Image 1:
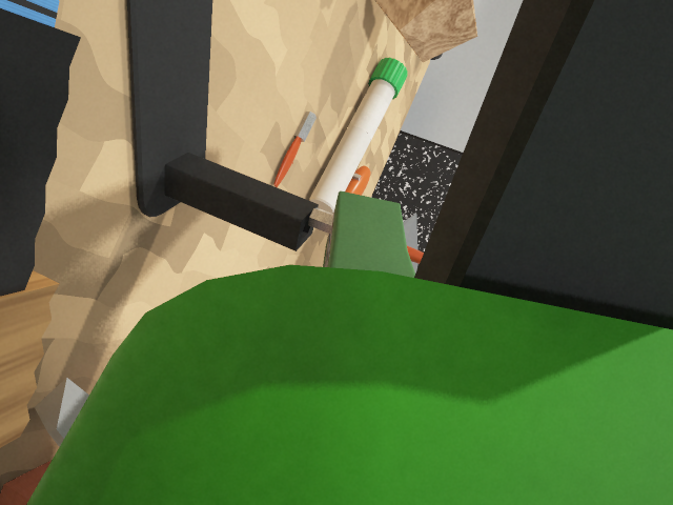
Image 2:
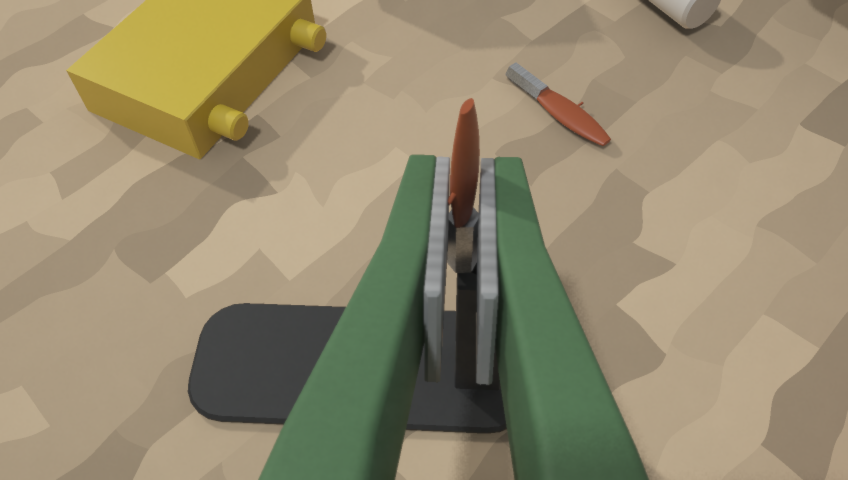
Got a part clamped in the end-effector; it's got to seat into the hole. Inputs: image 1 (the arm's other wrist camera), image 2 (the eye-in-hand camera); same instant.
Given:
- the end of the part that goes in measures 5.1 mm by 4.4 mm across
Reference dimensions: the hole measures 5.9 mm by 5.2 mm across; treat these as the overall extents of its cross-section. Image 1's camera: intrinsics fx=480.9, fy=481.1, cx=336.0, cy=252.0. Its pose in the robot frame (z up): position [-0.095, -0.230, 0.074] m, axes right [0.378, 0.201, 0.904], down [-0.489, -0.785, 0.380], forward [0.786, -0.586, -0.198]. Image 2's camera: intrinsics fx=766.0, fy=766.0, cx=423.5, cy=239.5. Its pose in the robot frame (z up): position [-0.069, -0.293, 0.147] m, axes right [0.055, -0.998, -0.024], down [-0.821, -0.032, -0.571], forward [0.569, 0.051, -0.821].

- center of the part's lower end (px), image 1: (312, 216)
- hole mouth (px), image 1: (307, 227)
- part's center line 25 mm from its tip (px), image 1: (409, 253)
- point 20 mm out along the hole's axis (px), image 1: (381, 258)
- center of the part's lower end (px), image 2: (462, 262)
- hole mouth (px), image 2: (485, 264)
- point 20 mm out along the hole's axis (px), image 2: (491, 188)
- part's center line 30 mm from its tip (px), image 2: (466, 131)
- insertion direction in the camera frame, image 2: [0.02, 0.57, 0.82]
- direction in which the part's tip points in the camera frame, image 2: [0.02, 0.60, 0.80]
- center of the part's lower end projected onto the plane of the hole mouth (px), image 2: (462, 265)
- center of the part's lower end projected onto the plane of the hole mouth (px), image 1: (309, 215)
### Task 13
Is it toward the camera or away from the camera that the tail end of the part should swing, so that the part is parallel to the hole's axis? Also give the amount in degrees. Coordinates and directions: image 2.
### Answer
toward, 2°
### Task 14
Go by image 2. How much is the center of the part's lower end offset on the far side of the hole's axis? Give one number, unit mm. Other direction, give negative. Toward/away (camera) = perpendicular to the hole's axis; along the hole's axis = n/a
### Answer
-0.4
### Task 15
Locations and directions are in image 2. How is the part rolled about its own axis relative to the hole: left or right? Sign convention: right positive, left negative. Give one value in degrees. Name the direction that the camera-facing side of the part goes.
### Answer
-24
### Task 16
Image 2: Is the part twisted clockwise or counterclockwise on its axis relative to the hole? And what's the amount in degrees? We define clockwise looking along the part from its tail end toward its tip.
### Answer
clockwise, 24°
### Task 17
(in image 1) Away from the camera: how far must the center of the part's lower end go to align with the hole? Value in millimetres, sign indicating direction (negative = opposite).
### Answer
2.5
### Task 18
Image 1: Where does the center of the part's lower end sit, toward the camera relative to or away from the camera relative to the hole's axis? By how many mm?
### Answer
toward, 2.5 mm
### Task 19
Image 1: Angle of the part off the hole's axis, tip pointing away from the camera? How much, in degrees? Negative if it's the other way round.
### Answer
-2
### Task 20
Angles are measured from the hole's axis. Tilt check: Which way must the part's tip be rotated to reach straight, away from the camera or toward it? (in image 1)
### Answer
The tip must be rotated 2° away from the camera.
